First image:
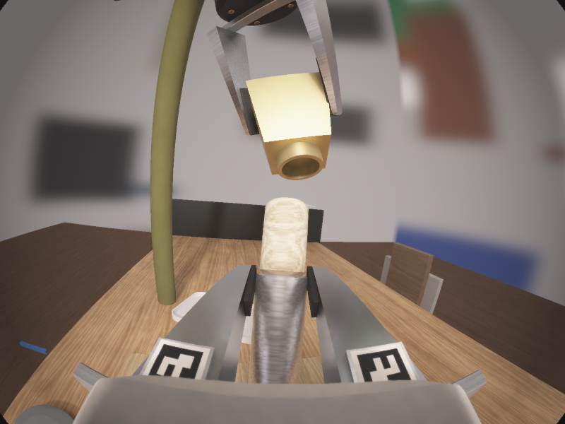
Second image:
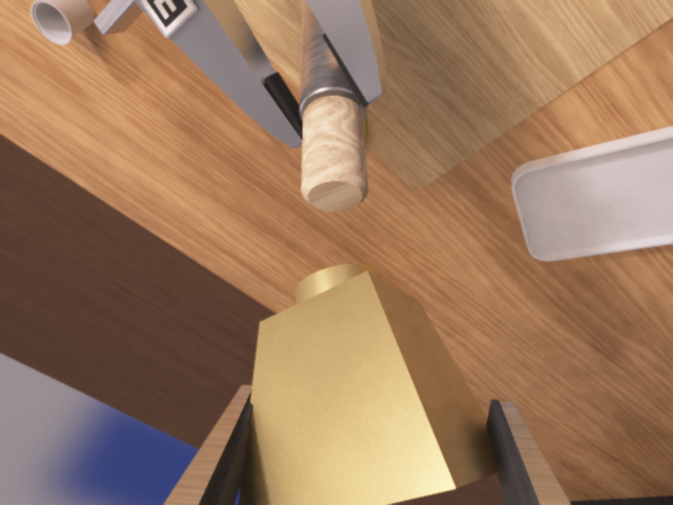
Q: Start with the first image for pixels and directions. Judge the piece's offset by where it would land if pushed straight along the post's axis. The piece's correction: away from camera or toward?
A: Toward the camera.
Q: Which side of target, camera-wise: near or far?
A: Far.
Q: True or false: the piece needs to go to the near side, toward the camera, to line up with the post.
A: True
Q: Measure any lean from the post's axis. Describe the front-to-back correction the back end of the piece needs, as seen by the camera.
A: Leaning toward the camera
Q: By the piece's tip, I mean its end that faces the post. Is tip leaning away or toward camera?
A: toward
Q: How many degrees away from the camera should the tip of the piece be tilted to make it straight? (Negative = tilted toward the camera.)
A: 4°
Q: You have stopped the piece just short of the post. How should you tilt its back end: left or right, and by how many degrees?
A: Right, 11°
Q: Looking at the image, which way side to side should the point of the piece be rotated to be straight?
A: Left
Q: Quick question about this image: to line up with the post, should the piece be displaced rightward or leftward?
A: It should be displaced leftward.
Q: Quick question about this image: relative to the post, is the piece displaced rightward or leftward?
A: It's displaced rightward.
